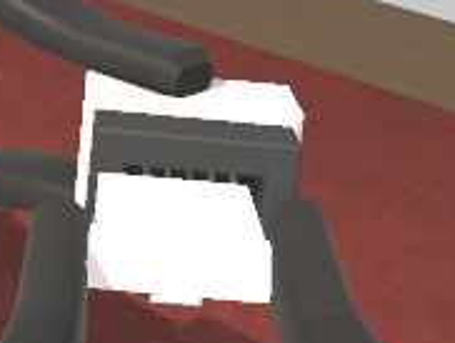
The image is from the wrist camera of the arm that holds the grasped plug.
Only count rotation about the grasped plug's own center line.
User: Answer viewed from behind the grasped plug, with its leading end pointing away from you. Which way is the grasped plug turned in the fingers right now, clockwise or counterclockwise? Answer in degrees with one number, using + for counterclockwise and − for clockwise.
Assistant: -6
